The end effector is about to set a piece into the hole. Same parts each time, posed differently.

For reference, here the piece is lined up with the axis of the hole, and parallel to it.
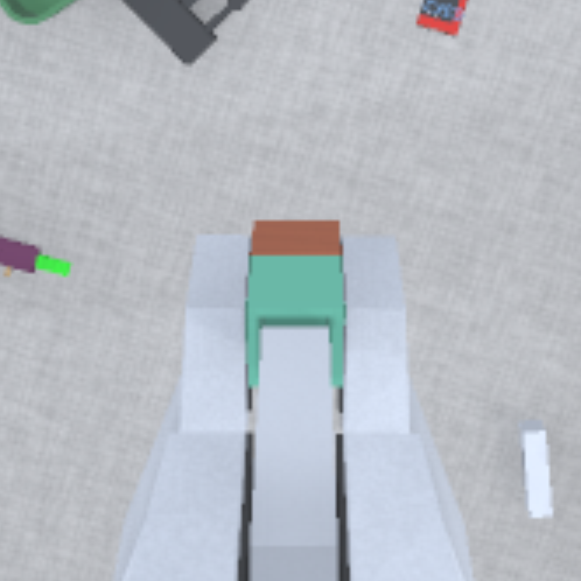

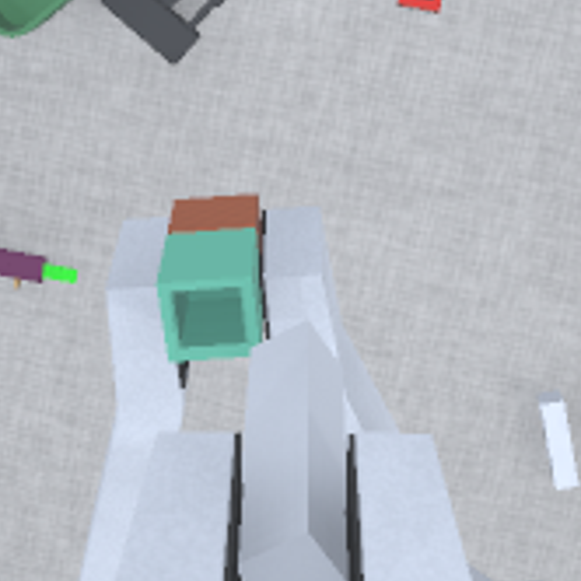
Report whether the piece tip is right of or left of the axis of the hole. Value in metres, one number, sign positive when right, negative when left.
+0.0129
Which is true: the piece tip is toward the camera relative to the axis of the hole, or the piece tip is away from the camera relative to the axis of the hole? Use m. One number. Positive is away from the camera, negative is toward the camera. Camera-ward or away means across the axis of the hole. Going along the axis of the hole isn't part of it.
+0.0025
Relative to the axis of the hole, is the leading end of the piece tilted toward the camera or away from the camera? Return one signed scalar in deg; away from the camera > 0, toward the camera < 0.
+1
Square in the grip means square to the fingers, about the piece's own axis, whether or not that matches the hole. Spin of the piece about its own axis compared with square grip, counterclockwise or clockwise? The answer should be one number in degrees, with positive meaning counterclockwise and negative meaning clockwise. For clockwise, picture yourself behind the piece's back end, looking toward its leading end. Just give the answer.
+31
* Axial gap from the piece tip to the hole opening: 0.0040 m

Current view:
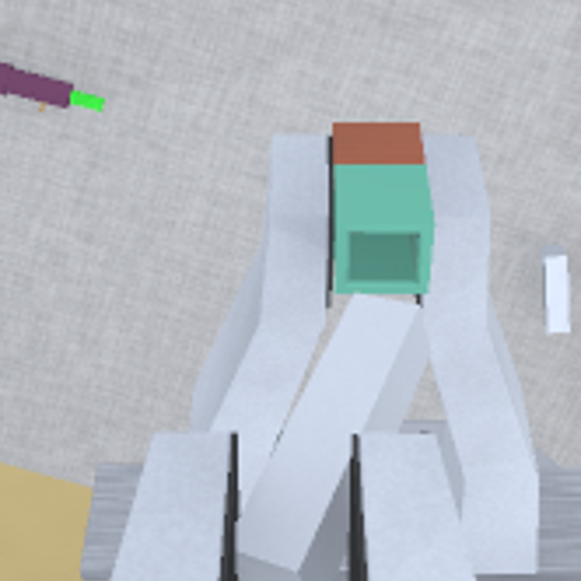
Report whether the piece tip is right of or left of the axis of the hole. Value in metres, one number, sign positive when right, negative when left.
+0.0006
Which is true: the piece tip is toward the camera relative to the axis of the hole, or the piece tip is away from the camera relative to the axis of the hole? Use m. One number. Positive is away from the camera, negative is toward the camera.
+0.0021
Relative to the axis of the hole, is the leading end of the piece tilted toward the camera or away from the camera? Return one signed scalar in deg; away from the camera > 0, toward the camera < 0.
-5
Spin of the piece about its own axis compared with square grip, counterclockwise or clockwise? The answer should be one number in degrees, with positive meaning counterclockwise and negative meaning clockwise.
+16
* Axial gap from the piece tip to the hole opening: 0.0099 m

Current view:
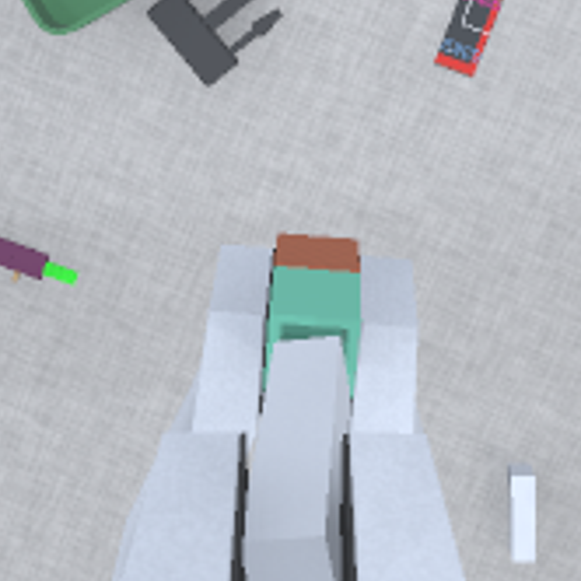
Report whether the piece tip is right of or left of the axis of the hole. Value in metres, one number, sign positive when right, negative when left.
+0.0002
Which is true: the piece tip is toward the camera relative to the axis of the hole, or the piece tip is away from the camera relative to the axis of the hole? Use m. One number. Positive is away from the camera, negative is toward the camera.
-0.0038
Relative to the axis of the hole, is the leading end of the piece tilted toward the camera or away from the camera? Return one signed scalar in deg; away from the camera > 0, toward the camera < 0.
+2
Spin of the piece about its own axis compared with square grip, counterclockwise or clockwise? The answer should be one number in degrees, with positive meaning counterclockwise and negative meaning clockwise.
+10
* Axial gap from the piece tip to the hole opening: 0.0077 m

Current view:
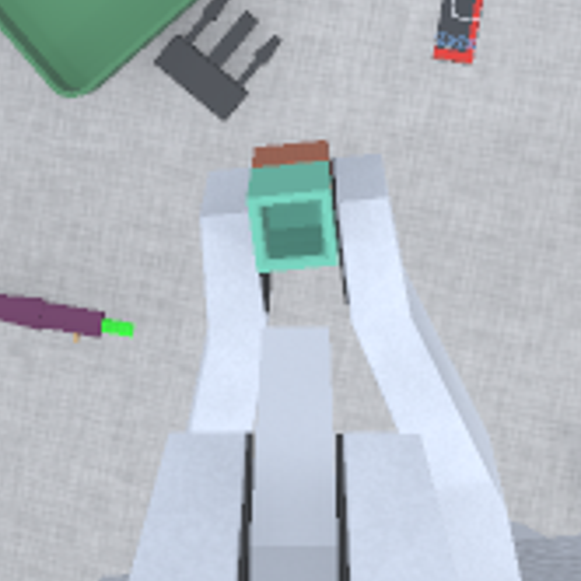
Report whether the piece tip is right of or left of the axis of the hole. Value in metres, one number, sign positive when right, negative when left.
+0.0012
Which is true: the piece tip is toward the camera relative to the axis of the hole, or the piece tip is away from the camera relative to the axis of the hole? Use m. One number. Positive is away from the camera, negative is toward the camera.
+0.0052
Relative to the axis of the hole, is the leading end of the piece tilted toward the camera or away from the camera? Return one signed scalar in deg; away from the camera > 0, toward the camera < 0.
-7
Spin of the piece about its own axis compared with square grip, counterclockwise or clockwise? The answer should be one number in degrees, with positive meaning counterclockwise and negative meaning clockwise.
0
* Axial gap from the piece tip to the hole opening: 0.0292 m

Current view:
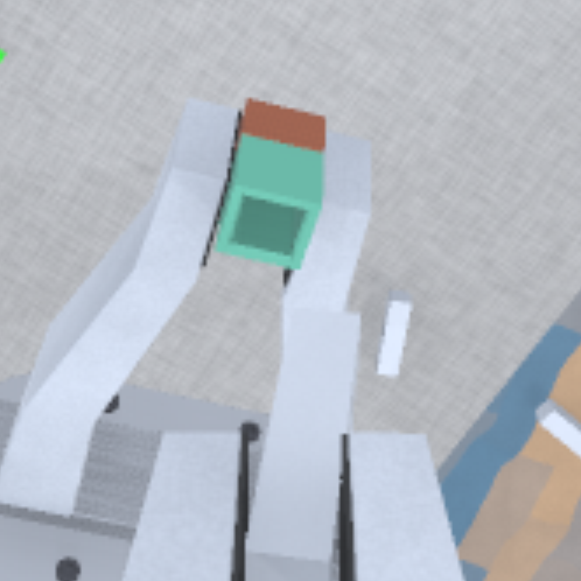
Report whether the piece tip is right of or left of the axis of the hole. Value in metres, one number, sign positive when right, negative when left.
+0.0096
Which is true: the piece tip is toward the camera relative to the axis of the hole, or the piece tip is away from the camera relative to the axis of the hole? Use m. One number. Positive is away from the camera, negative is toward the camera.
+0.0031
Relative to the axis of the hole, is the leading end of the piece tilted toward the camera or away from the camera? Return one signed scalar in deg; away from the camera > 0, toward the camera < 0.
+1
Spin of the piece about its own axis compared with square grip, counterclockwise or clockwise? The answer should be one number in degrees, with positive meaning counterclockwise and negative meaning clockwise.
0
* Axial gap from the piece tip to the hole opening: 0.0184 m

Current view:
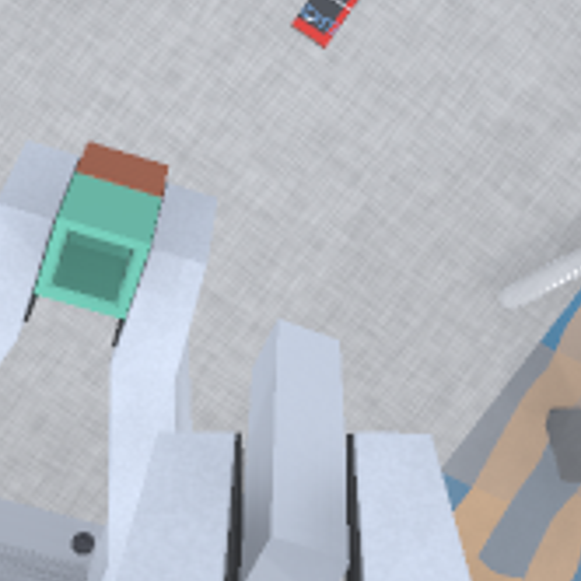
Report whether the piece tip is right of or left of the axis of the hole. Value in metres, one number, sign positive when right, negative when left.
+0.0309
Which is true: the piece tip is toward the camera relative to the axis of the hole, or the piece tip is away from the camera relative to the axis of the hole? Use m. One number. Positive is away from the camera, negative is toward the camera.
+0.0050
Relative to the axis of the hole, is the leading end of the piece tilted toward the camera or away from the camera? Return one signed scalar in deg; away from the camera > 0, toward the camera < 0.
0
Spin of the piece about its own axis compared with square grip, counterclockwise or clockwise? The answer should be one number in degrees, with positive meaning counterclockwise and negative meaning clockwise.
-23
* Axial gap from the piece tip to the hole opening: 0.0065 m

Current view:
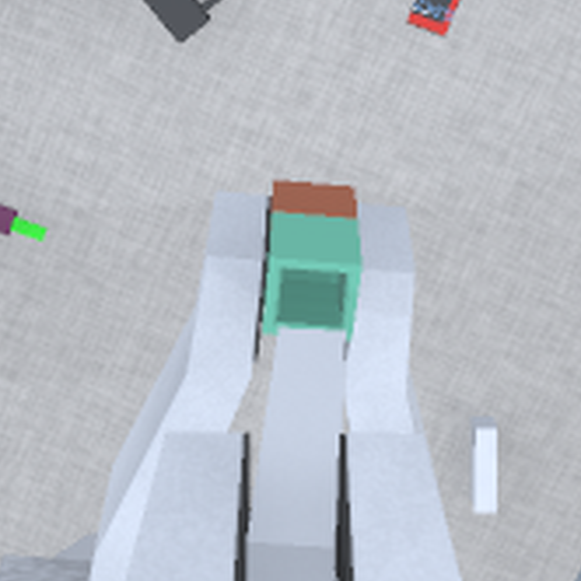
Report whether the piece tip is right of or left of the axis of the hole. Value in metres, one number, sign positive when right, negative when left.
-0.0001
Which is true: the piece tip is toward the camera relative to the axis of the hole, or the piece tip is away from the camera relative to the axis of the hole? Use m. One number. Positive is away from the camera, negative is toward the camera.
+0.0020
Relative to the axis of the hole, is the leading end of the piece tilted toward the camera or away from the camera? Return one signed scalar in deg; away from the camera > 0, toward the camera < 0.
+1
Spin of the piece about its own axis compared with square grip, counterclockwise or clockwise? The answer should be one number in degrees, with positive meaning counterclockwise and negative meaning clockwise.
0
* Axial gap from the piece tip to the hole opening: 0.0108 m
